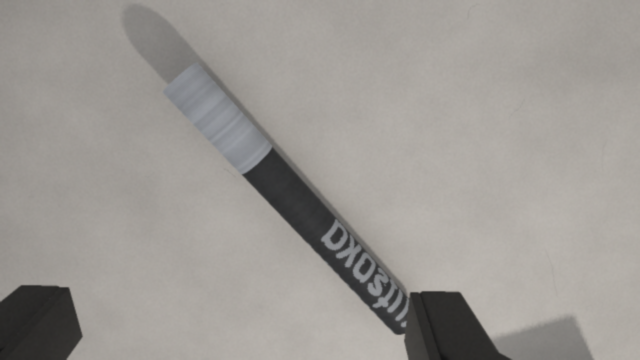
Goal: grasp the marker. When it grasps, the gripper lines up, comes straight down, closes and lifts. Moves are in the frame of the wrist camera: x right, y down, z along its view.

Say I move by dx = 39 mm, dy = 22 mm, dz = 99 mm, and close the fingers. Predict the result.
It's held firmly, and lifts cleanly.

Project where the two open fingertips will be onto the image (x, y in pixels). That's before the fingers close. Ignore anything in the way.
(289, 291) and (447, 293)

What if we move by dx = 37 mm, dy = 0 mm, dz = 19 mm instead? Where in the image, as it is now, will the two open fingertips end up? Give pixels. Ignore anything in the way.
(259, 288) and (532, 292)

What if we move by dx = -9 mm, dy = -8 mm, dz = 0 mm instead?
(36, 276) and (365, 280)

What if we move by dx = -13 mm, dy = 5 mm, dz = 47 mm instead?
(120, 282) and (337, 285)

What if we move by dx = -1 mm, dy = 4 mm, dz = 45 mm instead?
(155, 281) and (375, 284)

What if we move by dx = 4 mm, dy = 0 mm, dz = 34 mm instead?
(156, 275) and (396, 279)

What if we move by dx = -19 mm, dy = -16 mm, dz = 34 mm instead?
(79, 223) and (319, 227)
